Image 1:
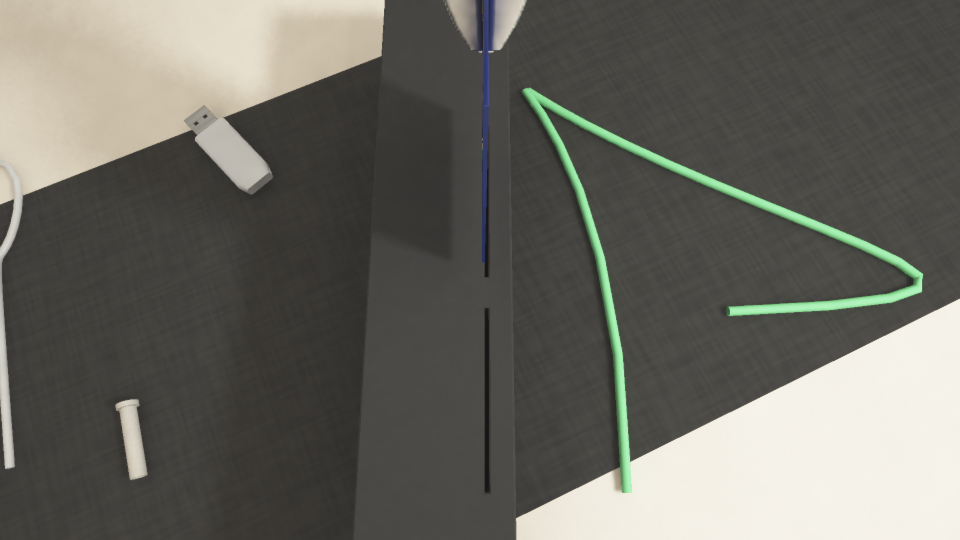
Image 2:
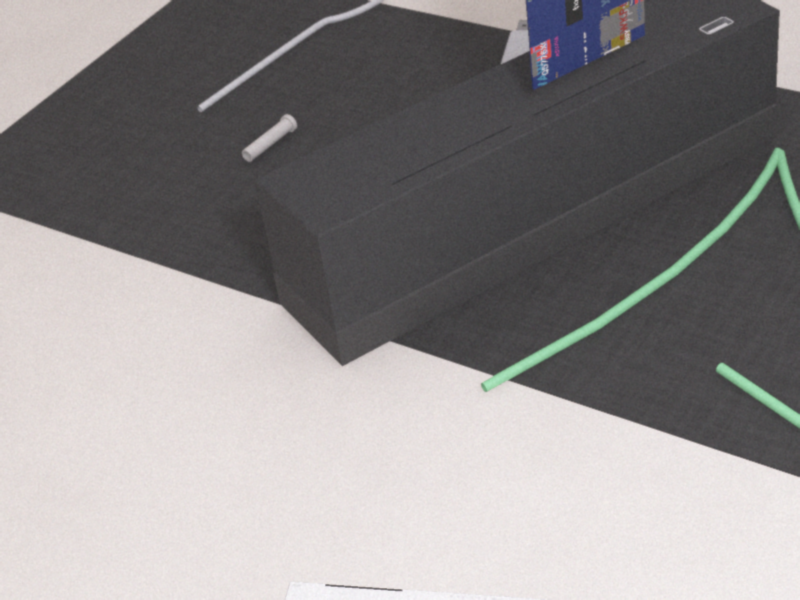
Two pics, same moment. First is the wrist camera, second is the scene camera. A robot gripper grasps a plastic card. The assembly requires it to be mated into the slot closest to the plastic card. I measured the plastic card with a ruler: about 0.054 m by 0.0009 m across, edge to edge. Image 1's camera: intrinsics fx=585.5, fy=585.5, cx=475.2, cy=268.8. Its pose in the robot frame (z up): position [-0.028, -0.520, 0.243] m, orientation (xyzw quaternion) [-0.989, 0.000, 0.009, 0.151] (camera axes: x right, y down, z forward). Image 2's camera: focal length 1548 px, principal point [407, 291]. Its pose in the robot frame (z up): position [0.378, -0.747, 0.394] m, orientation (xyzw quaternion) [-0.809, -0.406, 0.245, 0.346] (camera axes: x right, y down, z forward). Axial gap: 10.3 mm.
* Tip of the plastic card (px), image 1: [483, 181]
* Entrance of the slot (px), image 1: [486, 198]
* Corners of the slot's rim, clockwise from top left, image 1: [484, 129], [488, 129], [488, 273], [484, 273]
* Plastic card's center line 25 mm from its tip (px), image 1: [483, 142]
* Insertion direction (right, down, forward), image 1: [0.02, 0.30, 0.95]
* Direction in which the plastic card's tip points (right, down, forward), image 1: [0.01, 0.29, 0.96]
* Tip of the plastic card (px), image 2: [589, 62]
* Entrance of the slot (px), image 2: [589, 87]
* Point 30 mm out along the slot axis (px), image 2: [586, 19]
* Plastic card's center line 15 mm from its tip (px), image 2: [587, 28]
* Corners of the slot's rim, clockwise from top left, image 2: [534, 112], [641, 60], [643, 62], [536, 114]
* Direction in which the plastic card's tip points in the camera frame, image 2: [0.12, 0.75, 0.65]
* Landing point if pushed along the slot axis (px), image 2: [590, 84]
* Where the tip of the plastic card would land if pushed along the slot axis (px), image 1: [483, 195]
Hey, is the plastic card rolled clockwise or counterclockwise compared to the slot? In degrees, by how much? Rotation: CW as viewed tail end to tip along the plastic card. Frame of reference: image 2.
0.0°
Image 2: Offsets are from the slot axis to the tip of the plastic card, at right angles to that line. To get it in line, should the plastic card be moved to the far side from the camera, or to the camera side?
To the camera side, 1.5 mm.
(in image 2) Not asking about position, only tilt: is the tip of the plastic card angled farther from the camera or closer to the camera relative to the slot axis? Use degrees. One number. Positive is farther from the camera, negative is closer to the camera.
0.8
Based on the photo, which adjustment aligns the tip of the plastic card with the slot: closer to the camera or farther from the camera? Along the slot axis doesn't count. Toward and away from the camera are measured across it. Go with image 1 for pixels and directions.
Closer
